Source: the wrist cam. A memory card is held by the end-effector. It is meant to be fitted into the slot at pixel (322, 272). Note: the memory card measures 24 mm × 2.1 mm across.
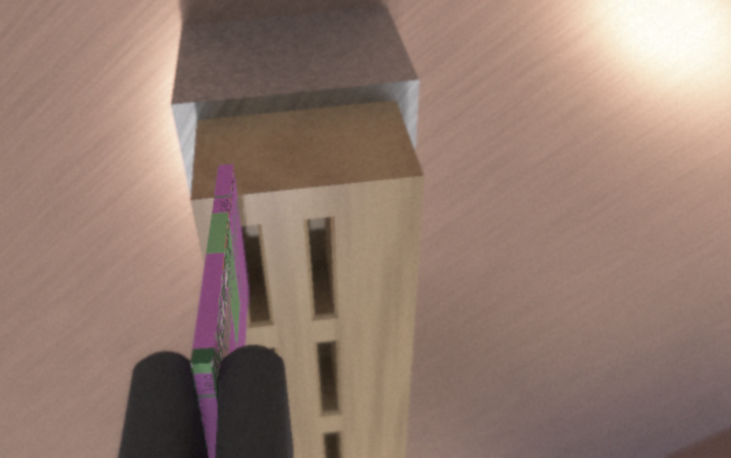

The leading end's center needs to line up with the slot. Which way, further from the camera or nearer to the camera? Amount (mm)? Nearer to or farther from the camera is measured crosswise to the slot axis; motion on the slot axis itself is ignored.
18.5 mm further
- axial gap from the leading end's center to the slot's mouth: 5.5 mm
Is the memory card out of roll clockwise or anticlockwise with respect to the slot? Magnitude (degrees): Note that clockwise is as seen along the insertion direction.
1° clockwise
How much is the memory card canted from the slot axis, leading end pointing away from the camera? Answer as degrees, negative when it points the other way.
8
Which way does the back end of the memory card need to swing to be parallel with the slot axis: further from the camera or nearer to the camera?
further
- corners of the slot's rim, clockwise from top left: [307, 221], [330, 219], [335, 316], [314, 318]
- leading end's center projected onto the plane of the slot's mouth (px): [234, 203]
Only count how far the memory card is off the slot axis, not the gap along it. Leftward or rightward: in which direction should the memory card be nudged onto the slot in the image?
Rightward
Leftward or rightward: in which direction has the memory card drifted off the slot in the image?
Leftward
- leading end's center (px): [234, 230]
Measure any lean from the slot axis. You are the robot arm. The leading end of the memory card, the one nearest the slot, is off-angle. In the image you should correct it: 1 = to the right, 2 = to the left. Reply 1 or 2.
2
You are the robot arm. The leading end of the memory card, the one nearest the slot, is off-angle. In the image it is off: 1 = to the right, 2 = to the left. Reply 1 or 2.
1
